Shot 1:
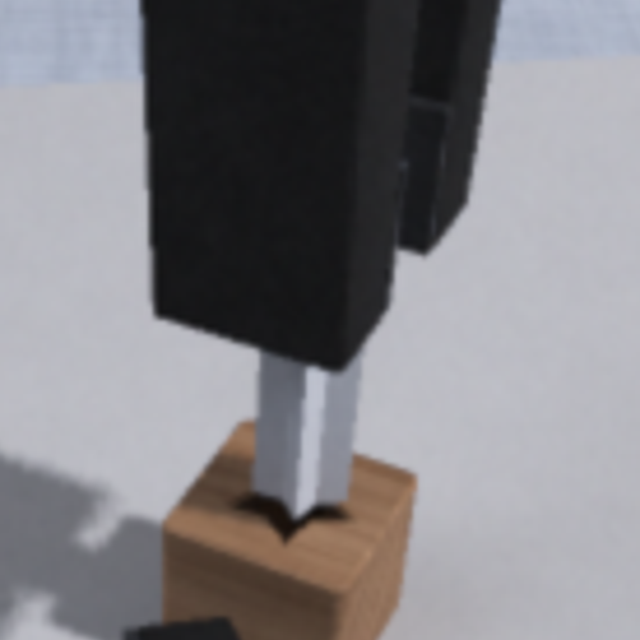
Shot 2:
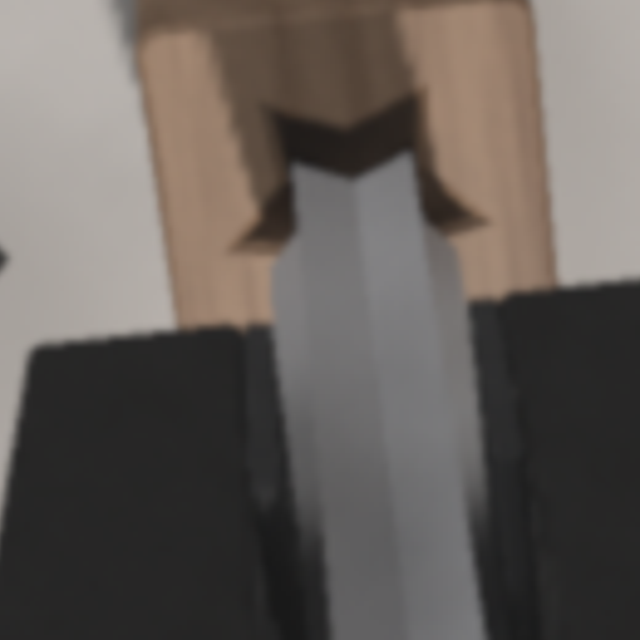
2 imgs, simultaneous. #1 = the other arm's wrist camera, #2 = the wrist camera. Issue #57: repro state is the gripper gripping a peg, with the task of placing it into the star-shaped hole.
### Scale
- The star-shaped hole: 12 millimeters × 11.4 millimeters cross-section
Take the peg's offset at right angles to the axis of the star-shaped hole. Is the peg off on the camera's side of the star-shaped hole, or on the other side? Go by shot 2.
the other side
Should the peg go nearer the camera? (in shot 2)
Yes
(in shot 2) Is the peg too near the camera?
No
